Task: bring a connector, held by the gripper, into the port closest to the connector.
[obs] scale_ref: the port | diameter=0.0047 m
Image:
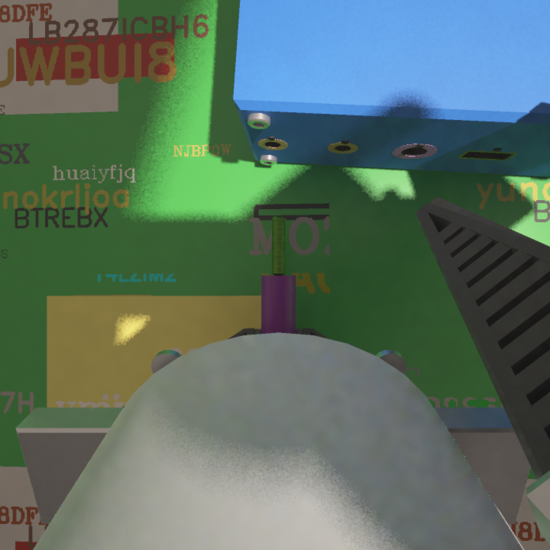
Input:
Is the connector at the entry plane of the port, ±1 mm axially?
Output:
No
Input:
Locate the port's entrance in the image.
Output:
[272, 144]
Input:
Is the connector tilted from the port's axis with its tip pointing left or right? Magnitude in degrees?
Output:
Left, 4°
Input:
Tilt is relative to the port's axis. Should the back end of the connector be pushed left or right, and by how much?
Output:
Left, 4°
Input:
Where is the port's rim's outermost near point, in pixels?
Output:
[272, 141]
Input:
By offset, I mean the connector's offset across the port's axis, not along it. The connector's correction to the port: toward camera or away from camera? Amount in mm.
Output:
Toward camera, 5 mm.
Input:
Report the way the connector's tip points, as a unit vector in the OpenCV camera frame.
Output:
[0.00, -1.00, 0.01]
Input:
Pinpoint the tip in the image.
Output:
[278, 216]
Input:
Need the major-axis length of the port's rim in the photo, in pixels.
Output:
16 px
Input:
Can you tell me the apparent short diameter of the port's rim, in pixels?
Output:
6 px
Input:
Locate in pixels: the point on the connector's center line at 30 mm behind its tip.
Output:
[278, 314]
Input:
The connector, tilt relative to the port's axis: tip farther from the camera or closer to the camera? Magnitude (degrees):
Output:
0°
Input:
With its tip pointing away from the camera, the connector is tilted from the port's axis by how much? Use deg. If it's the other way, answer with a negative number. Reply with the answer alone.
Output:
0
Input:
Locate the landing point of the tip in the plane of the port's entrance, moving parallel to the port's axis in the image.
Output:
[283, 151]
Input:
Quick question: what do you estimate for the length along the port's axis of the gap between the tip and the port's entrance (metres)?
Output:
0.020 m
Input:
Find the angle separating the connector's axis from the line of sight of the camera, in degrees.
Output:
81°
